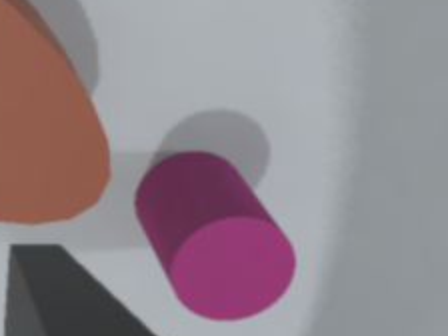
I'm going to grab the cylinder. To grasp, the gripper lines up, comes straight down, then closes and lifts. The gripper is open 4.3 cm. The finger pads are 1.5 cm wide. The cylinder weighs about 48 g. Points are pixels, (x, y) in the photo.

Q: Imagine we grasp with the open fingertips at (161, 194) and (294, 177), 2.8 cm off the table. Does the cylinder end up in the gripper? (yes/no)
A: no
